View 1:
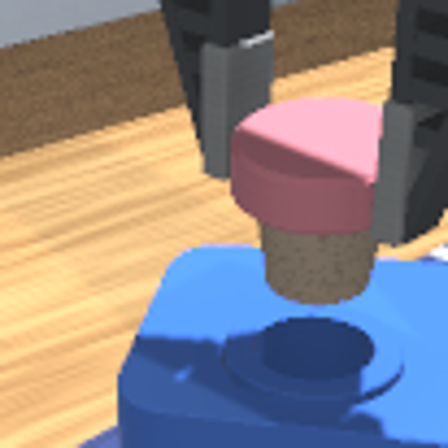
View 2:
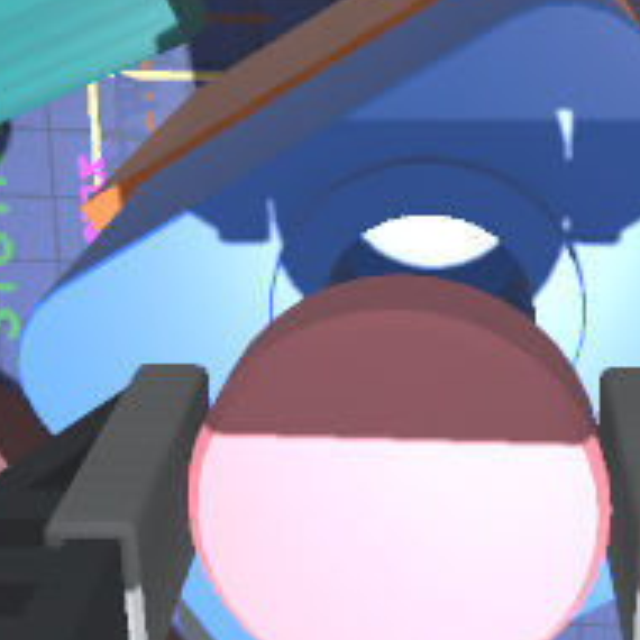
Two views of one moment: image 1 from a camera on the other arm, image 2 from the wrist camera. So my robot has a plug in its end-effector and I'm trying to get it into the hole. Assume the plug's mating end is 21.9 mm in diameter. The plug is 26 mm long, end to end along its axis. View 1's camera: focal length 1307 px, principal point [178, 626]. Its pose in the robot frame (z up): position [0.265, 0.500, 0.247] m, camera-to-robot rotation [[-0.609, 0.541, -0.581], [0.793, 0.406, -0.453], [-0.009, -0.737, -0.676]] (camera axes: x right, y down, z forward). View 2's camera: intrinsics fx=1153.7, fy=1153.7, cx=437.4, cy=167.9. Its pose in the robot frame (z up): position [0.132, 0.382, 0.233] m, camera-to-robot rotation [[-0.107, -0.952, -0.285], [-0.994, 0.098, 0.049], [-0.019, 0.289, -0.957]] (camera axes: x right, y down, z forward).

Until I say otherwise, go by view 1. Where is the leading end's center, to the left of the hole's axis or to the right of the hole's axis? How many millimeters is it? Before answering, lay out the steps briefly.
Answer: Leading end at [317, 277], hole at [313, 347]
Gap along the axis ≈ 14.5 mm
Pushed straight in, it lands at [312, 349]
Its miss has a component of 0.9 px left
Scale that way ≈ 5.45 px/mm
Offset = 0.9 / 5.45 = 0.2 mm
Answer: left, 0.2 mm
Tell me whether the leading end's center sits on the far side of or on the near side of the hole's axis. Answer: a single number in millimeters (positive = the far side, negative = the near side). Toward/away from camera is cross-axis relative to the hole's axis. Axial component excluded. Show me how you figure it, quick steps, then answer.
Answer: View 1: leading end at [317, 277], hole at [313, 347]
View 2: leading end at [418, 372], hole at [427, 316]
Let g be the gap along the axis, d the offset away from view 1's camera, and s the offset to the right in view 1
s ≈ -0.2 mm
In view 1 it looks 12.1 mm out along the axis: 0.86 g + 0.51 d = 12.1
In view 2 it looks -0.5 mm across the axis (right is positive): 0.66 d - 0.76 s = -0.5
Solving: g = 14.7 mm, d = -1.0 mm
Answer: -1.0
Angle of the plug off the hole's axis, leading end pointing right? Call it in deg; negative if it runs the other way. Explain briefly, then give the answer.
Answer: Leading end at [317, 277]
20 mm back along its center line: [323, 170]
If it were straight, that would be at [325, 166]
The difference has a component of 2.0 px left
At about 6.06 px/mm, that's 2.0 / 6.06 = 0.3 mm
Its tail end leans asin(0.3 / 20) = 1° that way, so its leading end points right
Answer: +1
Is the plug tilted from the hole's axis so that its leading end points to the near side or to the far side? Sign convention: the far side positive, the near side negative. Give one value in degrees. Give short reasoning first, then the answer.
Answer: If it were straight, the plug would be seen about 63° from end-on
It's seen about 59° from end-on
Its tail end leans 63 - 59 = 4° to the near side, so its leading end points to the far side
Answer: +4
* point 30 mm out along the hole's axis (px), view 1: [324, 190]
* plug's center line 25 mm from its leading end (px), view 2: [397, 511]
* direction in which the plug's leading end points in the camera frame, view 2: [0.05, -0.23, 0.97]
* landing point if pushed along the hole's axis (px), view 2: [423, 309]
